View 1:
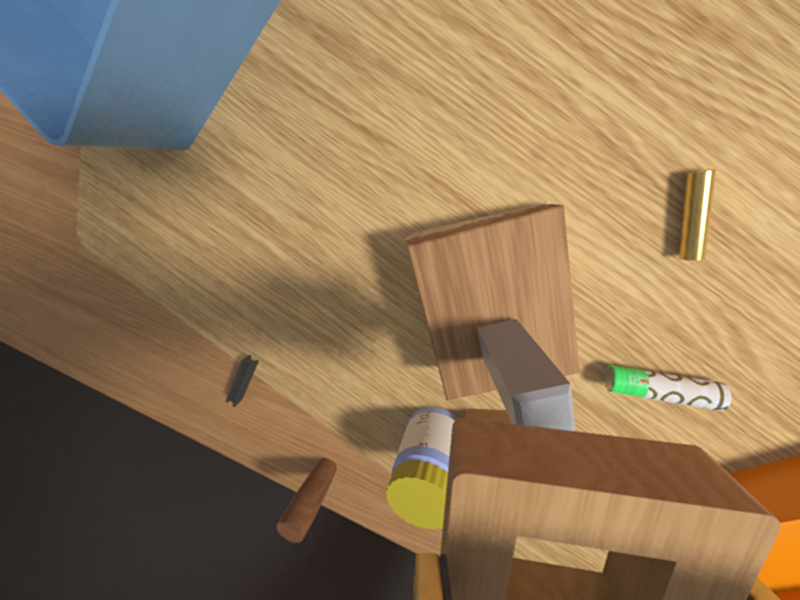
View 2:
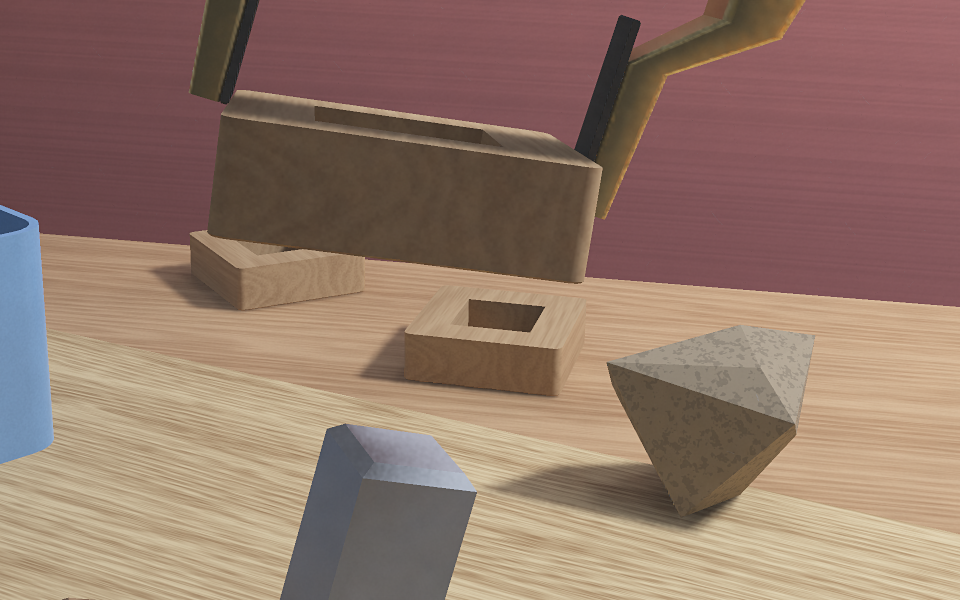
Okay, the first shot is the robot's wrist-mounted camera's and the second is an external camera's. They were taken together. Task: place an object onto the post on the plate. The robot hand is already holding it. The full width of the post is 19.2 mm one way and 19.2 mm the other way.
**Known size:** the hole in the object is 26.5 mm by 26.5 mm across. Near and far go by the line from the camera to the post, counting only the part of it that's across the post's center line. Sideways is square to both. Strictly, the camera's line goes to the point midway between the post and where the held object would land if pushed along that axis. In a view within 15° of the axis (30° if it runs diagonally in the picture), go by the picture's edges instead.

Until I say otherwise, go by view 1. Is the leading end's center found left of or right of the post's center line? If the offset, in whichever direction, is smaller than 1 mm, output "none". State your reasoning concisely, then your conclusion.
Leading end at (553, 521), post at (546, 417)
Gap along the axis ≈ 33.5 mm
Pushed straight on, it lands at (510, 423)
Its miss has a component of 35.1 px left
Scale that way ≈ 3.07 px/mm
Offset = 35.1 / 3.07 = 11.4 mm
So: left
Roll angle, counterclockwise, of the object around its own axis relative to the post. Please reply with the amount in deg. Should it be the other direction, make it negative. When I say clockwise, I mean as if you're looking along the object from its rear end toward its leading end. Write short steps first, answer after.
Across its leading end, its midline runs from (444, 505) to (672, 539)
Matched to the post, that would run from (446, 528) to (676, 514)
So it's rolled about 17° clockwise
So: -17
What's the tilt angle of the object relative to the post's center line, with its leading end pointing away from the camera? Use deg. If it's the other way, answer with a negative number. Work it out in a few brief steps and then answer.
Leading end at (553, 521)
10 mm back along its center line: (569, 567)
If it were straight, that would be at (574, 569)
The difference has a component of 3.6 px closer to the camera
At about 3.33 px/mm, that's 3.6 / 3.33 = 1.1 mm
Its rear end leans asin(1.1 / 10) = 6° that way, so its leading end points farther from the camera
So: 6
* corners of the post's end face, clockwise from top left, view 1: (520, 403), (567, 393), (572, 430), (526, 439)
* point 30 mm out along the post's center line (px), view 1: (597, 500)
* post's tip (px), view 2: (403, 448)
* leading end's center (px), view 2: (389, 231)
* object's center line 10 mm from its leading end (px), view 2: (398, 165)
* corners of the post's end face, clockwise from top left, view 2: (345, 423), (431, 435), (464, 473), (374, 462)
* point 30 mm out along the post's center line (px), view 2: (455, 268)
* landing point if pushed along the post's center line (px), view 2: (332, 437)
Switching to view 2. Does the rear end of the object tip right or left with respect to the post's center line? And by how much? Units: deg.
7 degrees left
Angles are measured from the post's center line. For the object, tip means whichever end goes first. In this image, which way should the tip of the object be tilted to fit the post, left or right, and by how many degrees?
Left, 7 degrees
